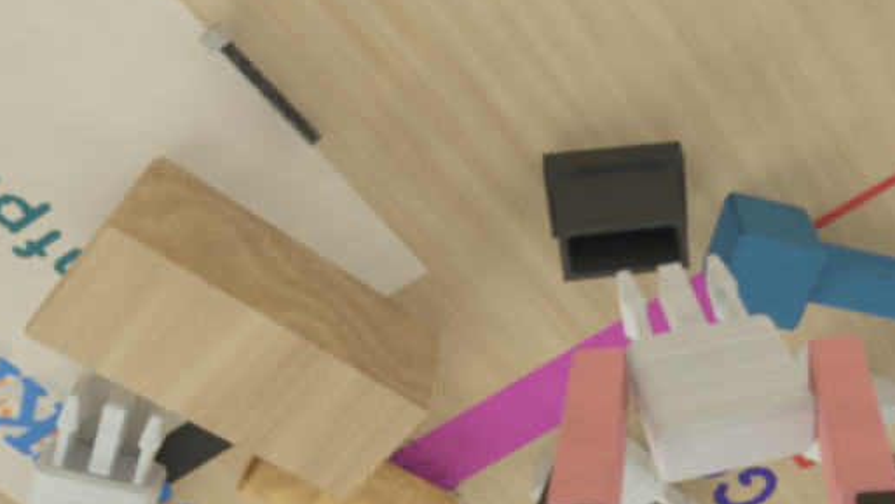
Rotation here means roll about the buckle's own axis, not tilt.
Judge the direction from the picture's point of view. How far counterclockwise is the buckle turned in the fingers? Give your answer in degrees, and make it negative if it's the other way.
-1
